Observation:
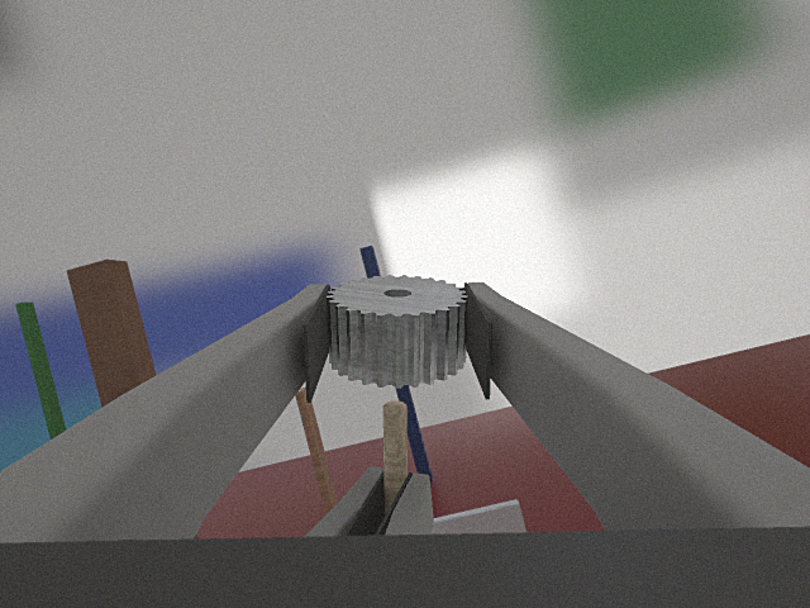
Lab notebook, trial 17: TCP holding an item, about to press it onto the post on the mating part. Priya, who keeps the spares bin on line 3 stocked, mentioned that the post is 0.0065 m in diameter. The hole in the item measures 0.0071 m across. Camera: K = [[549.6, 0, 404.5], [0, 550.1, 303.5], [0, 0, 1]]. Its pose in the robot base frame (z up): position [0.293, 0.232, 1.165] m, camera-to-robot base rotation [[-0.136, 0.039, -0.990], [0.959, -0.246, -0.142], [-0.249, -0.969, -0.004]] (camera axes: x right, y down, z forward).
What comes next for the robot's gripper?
Swing the item's tail end 12° away from the camera, pivoting on its leading end. Move the item 1 mm left and 2 mm away from the camera. Then slide it straight on.
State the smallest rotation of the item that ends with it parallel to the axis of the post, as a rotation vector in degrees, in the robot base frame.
[3, -11, 3]
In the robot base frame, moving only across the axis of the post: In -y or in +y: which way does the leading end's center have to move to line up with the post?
-y
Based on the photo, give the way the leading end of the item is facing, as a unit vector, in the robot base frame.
[-0.27, -0.28, -0.92]
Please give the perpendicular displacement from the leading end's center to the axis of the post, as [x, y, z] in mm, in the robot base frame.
[-2.2, -1.3, 0.5]
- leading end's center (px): x=397, y=357
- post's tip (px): x=394, y=403
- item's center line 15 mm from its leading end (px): x=397, y=303
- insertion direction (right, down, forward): [0.01, 0.99, 0.11]
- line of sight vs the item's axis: 67°
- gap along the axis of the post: 13 mm
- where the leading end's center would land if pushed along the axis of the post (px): x=398, y=405
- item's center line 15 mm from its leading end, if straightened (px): x=396, y=301
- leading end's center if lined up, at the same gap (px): x=393, y=355
